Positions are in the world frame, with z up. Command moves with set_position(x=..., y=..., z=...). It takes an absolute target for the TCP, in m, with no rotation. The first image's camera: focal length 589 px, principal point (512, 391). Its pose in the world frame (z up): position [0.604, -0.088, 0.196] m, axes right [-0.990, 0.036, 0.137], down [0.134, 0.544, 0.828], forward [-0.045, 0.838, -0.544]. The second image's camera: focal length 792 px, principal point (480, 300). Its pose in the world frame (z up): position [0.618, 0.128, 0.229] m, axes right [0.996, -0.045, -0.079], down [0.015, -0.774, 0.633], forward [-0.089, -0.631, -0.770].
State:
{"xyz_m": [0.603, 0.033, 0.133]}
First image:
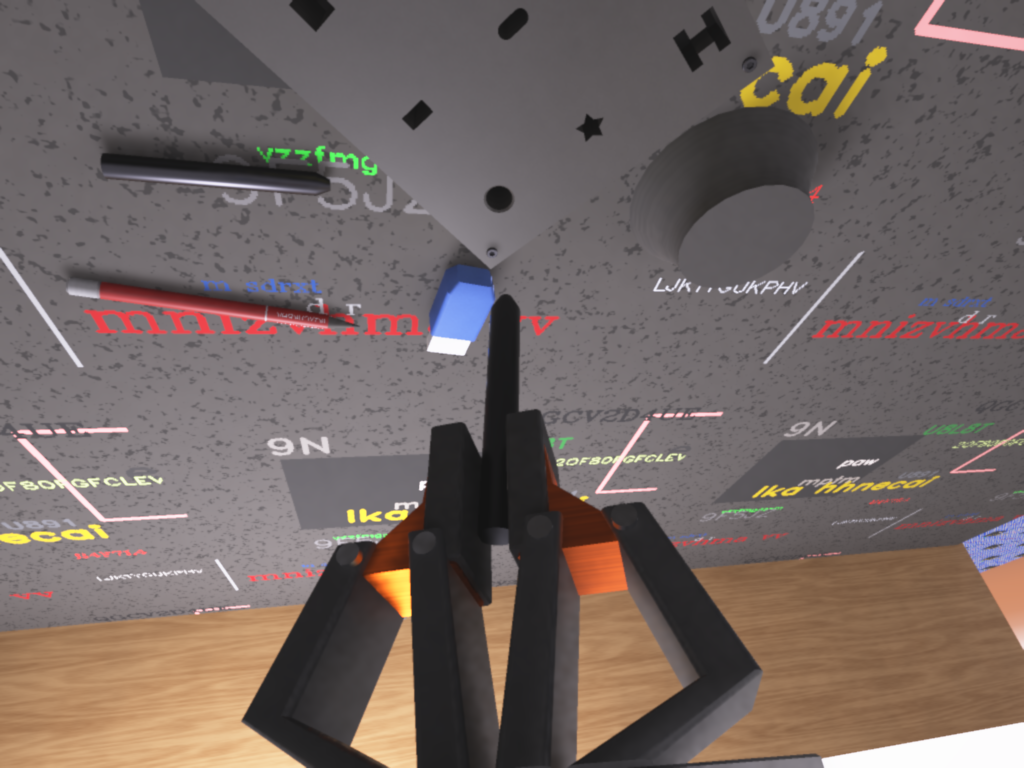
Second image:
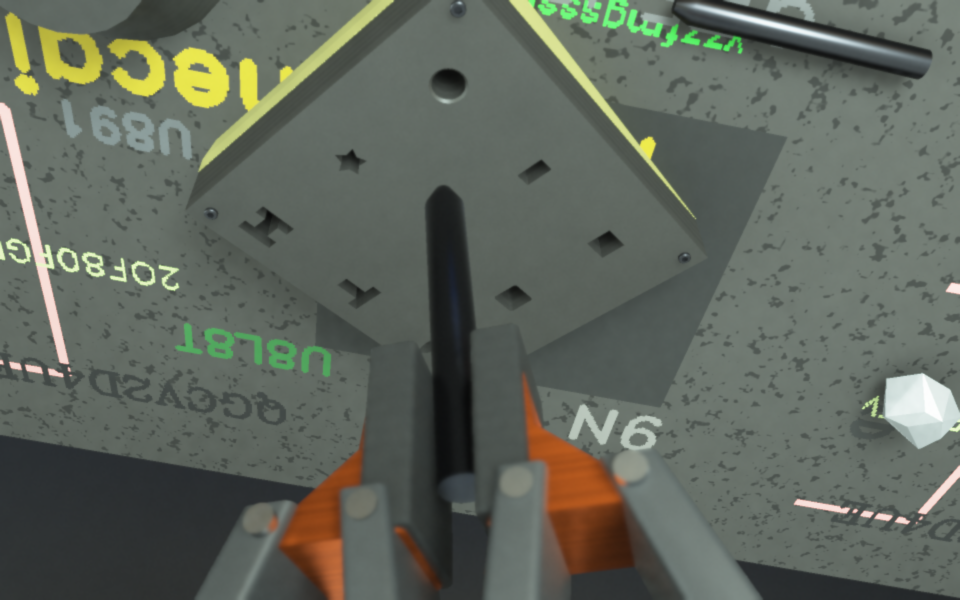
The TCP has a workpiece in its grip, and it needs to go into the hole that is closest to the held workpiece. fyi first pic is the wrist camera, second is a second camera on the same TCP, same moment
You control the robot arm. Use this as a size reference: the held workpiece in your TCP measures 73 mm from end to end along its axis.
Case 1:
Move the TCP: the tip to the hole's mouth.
set_position(x=0.599, y=0.036, z=0.086)
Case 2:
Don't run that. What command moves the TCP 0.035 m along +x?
set_position(x=0.638, y=0.033, z=0.133)
